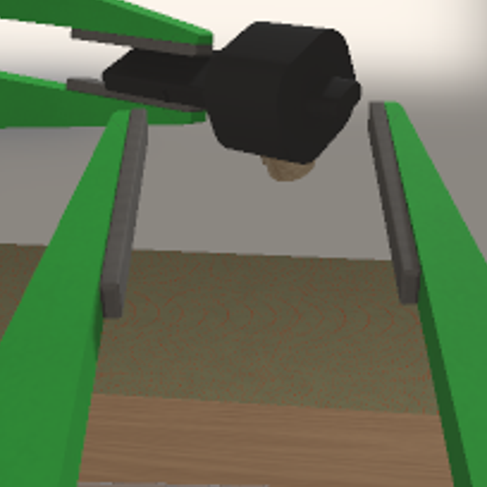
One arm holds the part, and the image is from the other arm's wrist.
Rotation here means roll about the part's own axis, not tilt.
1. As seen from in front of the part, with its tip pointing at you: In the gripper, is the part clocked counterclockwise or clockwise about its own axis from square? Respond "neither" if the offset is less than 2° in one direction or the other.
Counterclockwise
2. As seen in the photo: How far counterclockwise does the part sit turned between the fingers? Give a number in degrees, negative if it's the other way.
+31
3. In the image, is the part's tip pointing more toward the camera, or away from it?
Toward
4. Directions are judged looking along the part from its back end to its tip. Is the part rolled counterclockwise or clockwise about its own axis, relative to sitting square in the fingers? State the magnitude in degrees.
Clockwise, 31°
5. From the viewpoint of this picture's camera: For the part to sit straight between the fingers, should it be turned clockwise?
Yes
